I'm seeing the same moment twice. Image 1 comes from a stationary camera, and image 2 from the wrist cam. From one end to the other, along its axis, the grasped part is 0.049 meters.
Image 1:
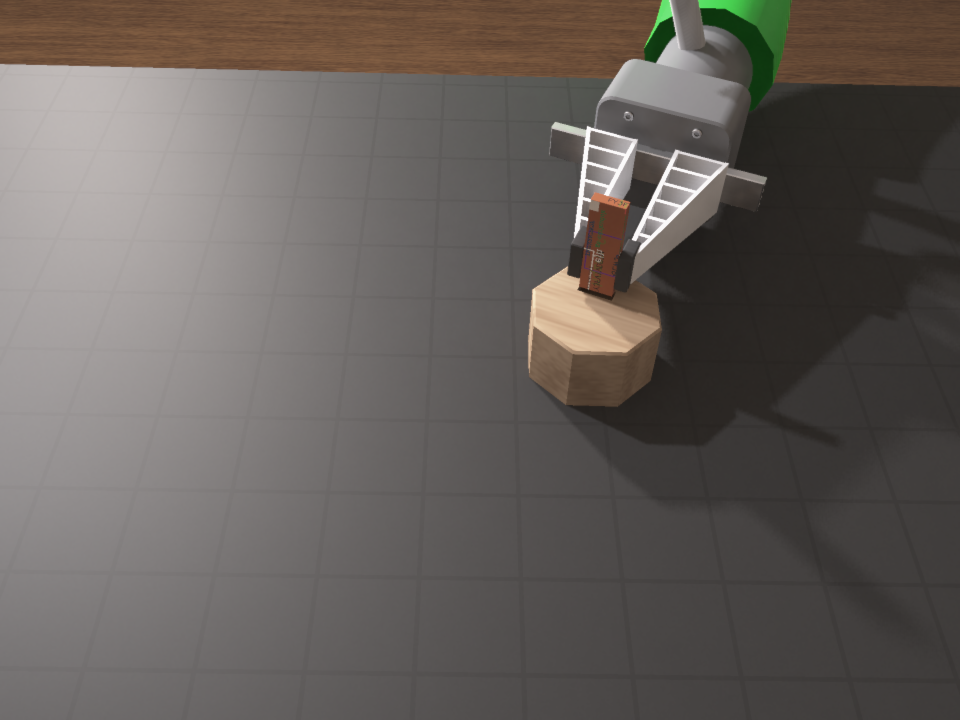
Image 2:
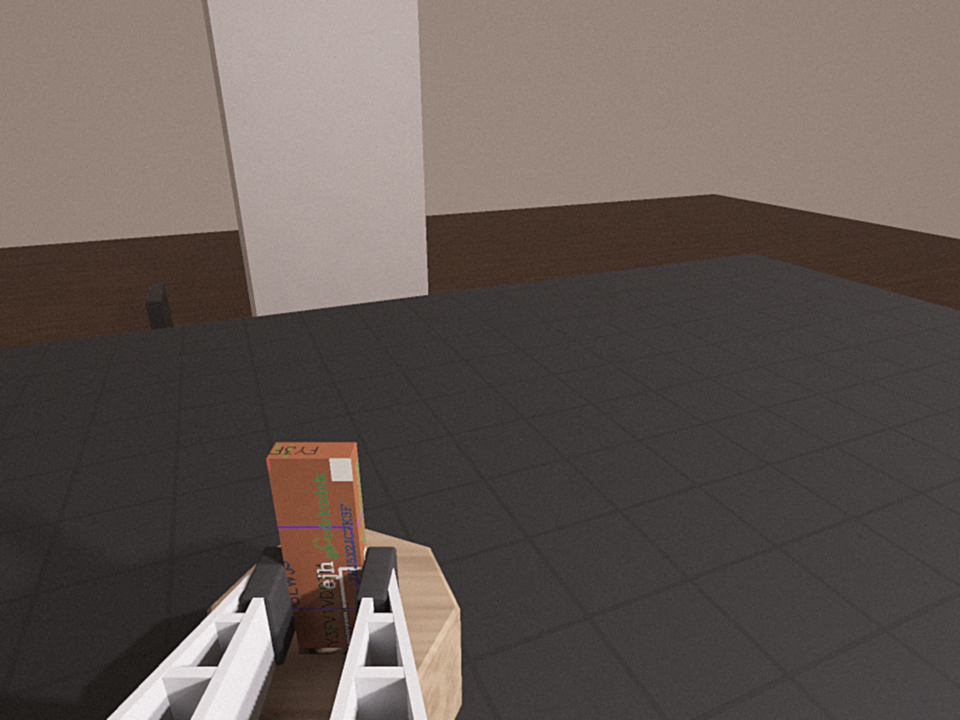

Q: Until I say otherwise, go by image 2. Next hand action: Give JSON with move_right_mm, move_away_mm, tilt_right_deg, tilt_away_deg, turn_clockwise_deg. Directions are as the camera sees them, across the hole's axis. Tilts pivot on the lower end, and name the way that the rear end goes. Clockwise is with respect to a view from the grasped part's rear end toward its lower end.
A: {"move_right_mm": 0.1, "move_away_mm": 0.4, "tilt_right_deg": 0, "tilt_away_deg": 0, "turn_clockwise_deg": 0}
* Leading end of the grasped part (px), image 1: [597, 287]
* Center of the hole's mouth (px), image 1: [596, 291]
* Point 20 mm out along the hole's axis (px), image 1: [601, 257]
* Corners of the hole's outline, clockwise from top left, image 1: [581, 281], [616, 291], [611, 300], [577, 290]
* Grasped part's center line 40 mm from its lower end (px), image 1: [607, 217]
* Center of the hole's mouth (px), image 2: [338, 642]
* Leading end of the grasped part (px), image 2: [337, 638]
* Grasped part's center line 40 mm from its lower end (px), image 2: [317, 489]
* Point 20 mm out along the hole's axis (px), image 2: [329, 573]
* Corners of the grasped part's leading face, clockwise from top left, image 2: [305, 628], [374, 627], [370, 648], [298, 648]
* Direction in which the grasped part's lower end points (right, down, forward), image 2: [0.00, 0.92, 0.40]
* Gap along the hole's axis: 1.6 mm
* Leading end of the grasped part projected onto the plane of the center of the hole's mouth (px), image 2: [338, 643]
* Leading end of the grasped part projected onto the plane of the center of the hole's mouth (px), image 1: [596, 290]
